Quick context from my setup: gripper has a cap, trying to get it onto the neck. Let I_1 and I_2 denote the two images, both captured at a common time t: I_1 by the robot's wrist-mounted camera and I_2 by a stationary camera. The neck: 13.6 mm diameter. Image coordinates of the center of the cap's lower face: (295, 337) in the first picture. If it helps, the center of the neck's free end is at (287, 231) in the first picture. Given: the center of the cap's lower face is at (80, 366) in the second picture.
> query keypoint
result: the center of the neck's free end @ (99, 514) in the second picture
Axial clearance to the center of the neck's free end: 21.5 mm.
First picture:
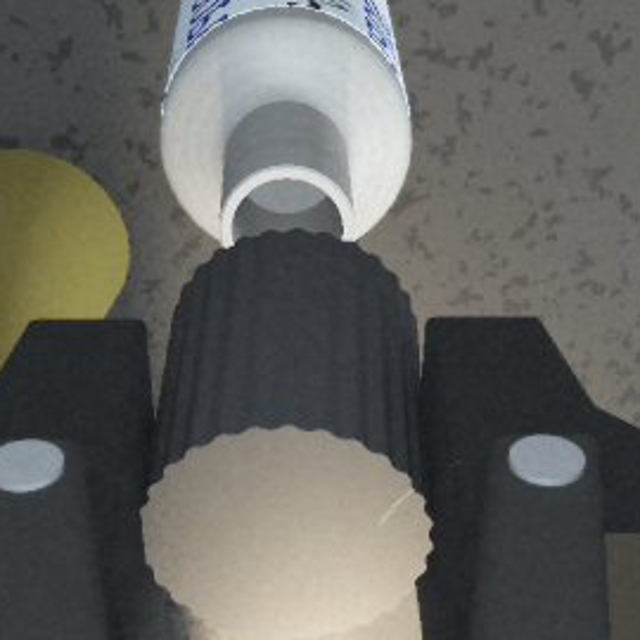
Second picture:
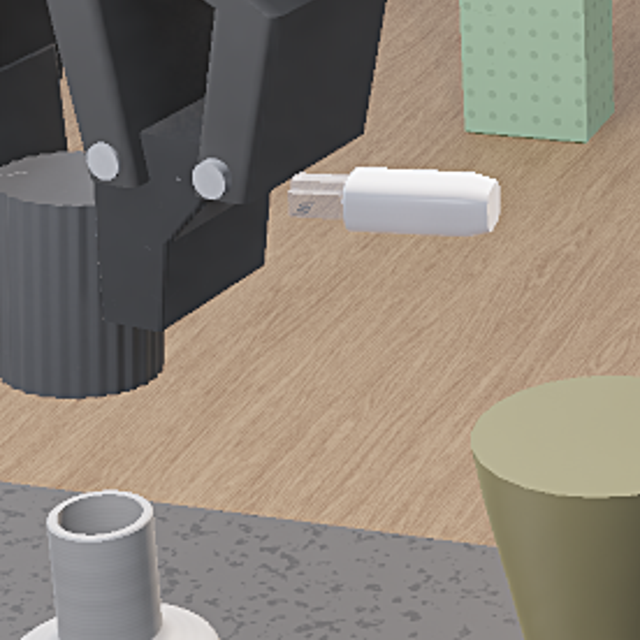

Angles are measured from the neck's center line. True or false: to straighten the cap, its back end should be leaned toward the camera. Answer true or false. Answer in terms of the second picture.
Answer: true
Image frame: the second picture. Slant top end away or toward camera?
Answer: toward
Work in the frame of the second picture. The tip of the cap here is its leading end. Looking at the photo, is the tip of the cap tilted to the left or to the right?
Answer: To the left.
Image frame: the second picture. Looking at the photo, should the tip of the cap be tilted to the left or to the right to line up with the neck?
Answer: To the right.
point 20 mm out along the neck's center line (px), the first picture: (289, 334)
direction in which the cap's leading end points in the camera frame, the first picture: [0.01, -0.69, 0.72]
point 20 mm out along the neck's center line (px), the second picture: (87, 375)
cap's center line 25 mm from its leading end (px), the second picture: (78, 181)
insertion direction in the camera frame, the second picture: [0.01, 0.94, 0.34]
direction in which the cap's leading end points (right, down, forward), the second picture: [-0.06, 0.96, 0.29]
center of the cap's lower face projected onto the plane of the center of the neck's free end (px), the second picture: (94, 515)
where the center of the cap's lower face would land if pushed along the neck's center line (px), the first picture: (292, 226)
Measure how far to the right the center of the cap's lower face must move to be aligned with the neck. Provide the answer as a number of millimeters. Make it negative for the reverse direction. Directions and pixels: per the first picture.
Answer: -1
